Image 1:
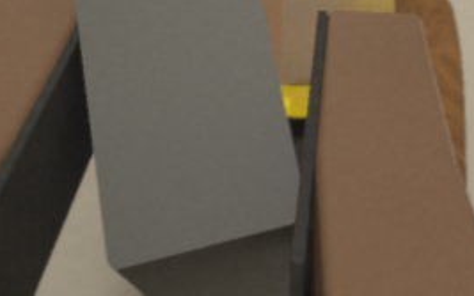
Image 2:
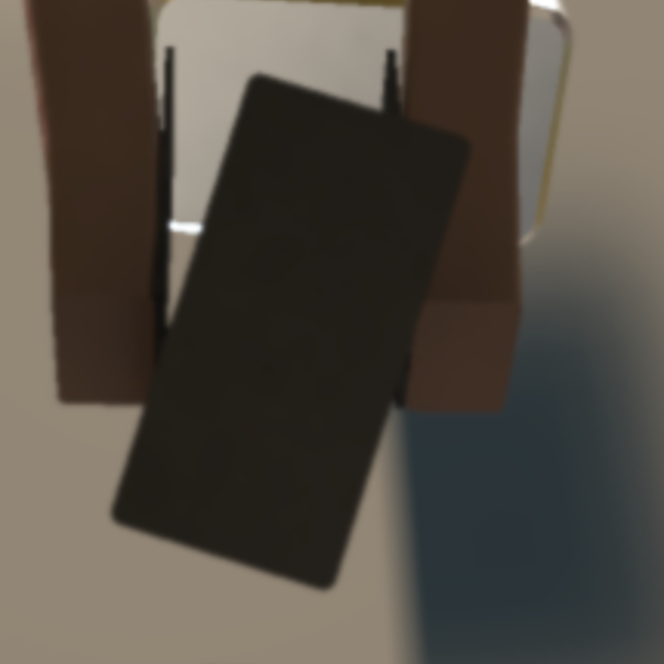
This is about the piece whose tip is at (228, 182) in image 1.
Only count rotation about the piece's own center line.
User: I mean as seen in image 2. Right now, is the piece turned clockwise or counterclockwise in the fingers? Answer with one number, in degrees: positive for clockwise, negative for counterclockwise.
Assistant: 17

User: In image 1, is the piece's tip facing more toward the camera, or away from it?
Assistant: away

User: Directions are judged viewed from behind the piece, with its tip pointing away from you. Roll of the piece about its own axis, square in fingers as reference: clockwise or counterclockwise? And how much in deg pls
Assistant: counterclockwise, 17°

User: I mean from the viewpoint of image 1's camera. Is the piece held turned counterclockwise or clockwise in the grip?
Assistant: counterclockwise
